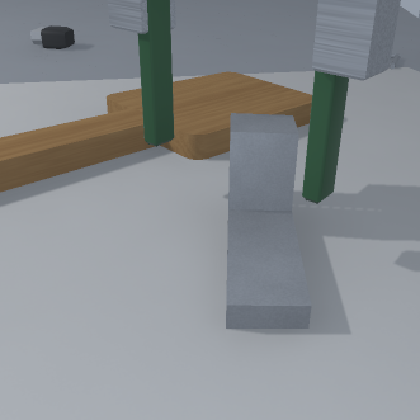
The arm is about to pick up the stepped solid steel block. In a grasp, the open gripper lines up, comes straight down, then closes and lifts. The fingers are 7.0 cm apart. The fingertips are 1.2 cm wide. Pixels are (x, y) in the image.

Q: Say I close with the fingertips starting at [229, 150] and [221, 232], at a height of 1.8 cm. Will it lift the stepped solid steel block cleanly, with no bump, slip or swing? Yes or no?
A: Yes
